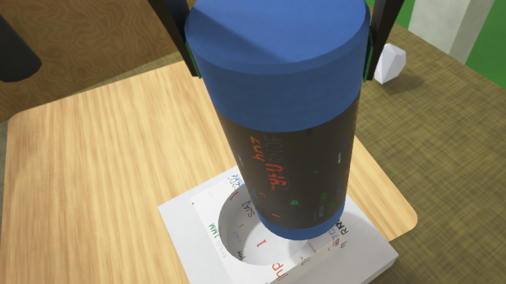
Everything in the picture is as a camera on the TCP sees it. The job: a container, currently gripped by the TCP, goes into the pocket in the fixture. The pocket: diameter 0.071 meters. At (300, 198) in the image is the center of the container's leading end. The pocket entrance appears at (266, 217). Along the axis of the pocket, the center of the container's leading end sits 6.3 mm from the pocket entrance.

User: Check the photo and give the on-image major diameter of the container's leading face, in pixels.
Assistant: 84 px
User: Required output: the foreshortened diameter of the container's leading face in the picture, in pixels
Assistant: 74 px
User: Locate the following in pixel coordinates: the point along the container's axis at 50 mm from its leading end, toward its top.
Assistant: (295, 158)
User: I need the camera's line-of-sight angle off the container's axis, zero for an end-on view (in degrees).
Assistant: 29°
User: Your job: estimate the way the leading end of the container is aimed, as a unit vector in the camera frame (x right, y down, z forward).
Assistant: [0.03, 0.55, 0.83]
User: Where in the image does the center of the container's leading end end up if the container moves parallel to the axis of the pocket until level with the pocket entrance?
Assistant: (300, 202)
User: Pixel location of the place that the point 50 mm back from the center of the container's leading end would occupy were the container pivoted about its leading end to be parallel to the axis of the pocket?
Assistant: (295, 159)
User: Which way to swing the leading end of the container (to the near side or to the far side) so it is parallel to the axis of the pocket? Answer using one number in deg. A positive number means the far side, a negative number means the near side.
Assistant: 0
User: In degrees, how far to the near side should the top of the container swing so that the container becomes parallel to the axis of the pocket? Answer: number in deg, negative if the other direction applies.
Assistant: 0
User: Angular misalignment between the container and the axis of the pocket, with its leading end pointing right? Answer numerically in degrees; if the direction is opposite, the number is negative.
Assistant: 0
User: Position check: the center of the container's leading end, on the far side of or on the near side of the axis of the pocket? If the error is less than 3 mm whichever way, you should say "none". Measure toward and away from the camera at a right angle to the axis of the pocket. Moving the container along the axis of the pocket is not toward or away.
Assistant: far side
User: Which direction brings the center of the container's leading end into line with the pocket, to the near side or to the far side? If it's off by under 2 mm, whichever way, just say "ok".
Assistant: near side
